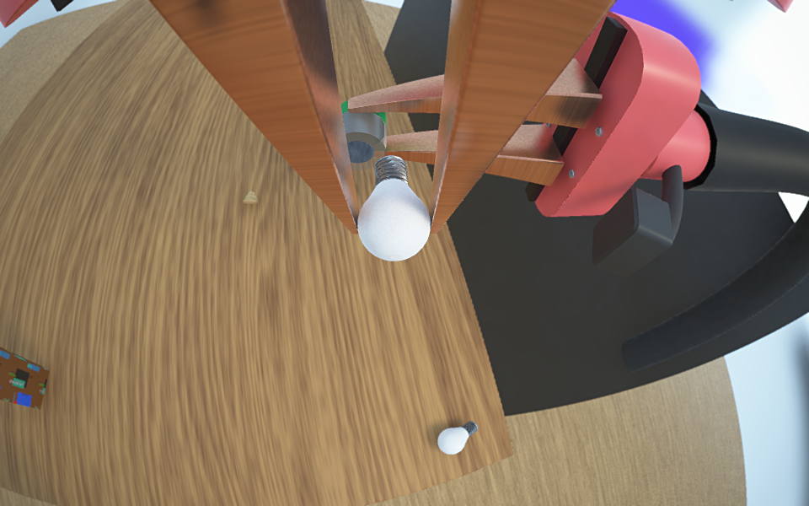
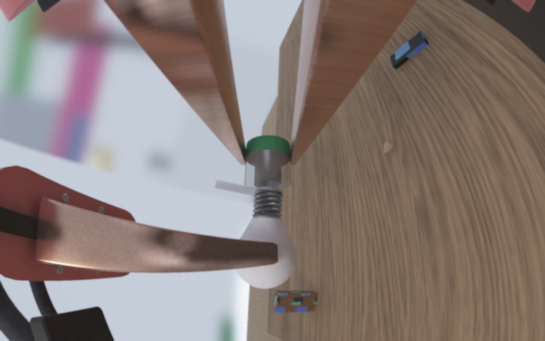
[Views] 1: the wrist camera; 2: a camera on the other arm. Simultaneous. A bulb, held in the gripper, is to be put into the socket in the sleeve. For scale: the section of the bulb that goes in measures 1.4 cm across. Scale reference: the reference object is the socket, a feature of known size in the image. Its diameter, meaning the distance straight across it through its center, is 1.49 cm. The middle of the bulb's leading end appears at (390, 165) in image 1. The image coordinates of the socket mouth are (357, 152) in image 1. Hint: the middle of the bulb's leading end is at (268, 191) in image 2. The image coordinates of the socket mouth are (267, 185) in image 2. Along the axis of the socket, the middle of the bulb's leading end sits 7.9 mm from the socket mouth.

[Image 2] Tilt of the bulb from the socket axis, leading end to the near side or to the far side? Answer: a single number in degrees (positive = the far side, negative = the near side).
2.1
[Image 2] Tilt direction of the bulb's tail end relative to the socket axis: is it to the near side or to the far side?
Near side
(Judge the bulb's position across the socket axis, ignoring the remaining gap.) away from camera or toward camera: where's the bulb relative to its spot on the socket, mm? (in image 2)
toward camera, 14.9 mm
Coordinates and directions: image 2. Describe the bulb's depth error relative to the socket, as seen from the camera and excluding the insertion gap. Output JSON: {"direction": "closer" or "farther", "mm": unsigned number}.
{"direction": "closer", "mm": 14.9}
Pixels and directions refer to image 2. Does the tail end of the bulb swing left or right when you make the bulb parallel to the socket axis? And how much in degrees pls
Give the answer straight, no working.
3.2° right
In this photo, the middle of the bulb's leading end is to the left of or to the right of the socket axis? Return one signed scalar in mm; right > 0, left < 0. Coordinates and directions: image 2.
0.6
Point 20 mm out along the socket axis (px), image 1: (354, 187)
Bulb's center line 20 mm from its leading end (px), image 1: (392, 202)
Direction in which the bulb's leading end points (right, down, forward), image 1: [-0.07, -0.89, 0.45]
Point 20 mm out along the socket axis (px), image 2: (267, 221)
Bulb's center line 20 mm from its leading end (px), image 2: (266, 233)
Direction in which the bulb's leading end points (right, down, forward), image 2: [0.06, -0.92, 0.38]
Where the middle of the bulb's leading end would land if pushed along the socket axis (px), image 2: (269, 175)
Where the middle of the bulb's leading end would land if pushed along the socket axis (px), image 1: (390, 152)
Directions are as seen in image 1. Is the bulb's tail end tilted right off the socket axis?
Yes
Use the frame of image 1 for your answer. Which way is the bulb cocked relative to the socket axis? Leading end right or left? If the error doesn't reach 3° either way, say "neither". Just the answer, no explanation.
neither
